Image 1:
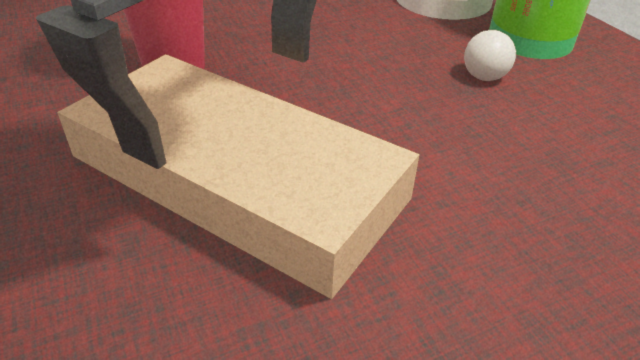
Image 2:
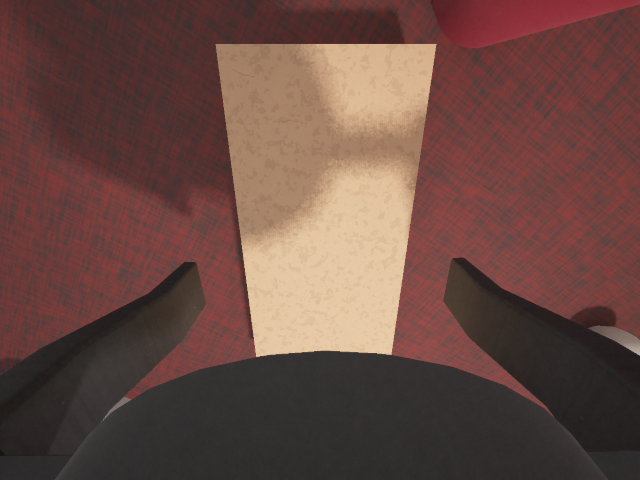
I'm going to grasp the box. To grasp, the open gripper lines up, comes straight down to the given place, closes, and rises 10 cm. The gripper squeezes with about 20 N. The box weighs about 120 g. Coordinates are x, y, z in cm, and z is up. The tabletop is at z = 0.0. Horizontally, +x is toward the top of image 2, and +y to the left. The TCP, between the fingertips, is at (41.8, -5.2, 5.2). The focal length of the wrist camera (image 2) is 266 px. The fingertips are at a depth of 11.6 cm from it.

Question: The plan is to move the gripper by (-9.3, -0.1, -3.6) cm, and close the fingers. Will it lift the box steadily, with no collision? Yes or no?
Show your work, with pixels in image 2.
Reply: Open fingertips: (247, 368) and (399, 366)
Their height above the table: 1.6 cm
Way in: clear.
The fingers overlap it by 1.5 cm from their tips.
Width at the pads: 8.1 cm
Once gripped, the pads press on it head-on.
Weight: about 120 g
Center of mass: (323, 247), 8.9 cm horizontally from the middle of where it's gripped
The pads can hold that.
Answer: Yes

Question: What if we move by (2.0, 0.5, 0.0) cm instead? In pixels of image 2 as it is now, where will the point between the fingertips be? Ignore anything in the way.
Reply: (312, 241)

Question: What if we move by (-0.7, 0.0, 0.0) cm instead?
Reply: (323, 295)

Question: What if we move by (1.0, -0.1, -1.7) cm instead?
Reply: (325, 244)

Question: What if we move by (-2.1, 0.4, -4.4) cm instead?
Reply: (317, 272)

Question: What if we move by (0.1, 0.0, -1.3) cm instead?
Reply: (323, 265)

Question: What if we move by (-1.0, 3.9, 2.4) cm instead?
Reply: (218, 341)

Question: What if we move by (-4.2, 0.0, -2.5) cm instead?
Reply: (322, 319)

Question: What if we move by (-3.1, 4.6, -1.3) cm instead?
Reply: (235, 318)
